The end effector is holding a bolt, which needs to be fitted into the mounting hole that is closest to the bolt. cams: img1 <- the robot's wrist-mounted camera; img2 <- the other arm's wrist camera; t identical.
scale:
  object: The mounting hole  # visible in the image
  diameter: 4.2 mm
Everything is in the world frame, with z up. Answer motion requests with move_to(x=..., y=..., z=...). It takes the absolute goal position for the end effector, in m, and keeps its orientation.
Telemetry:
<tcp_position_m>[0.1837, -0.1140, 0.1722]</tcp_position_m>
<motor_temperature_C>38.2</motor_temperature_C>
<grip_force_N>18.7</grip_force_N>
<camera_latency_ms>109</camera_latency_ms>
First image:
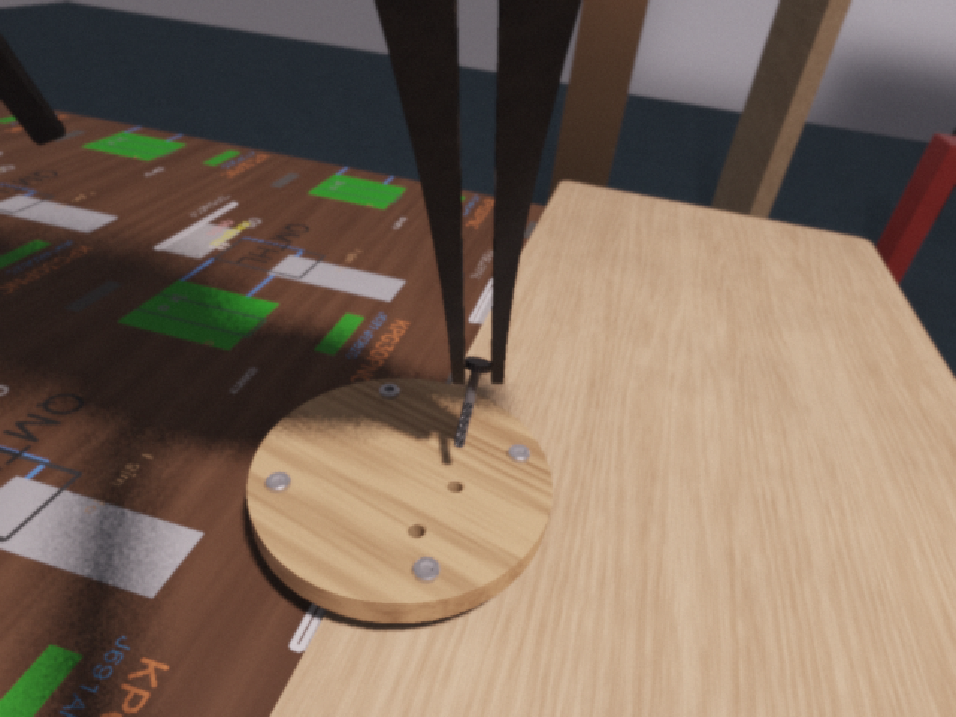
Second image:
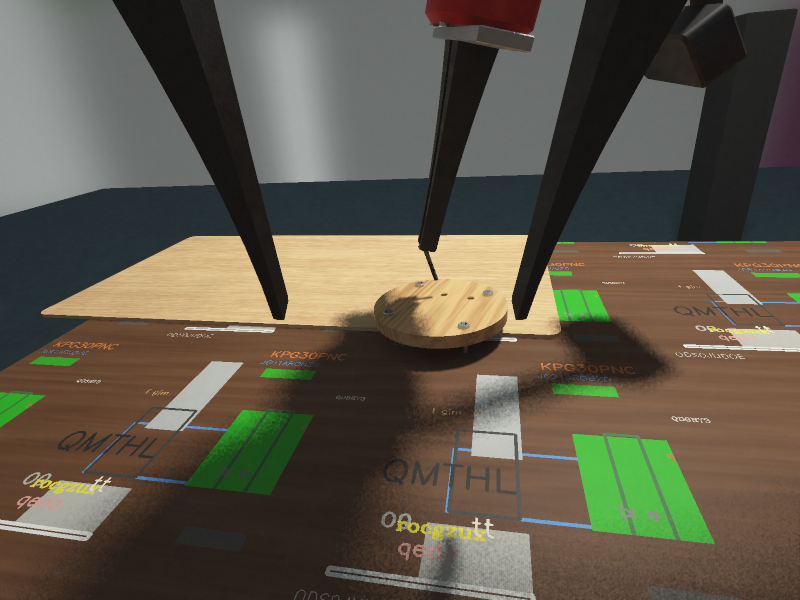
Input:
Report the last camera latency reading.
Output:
109 ms
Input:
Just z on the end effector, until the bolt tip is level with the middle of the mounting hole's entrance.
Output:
move_to(x=0.1837, y=-0.1140, z=0.1616)
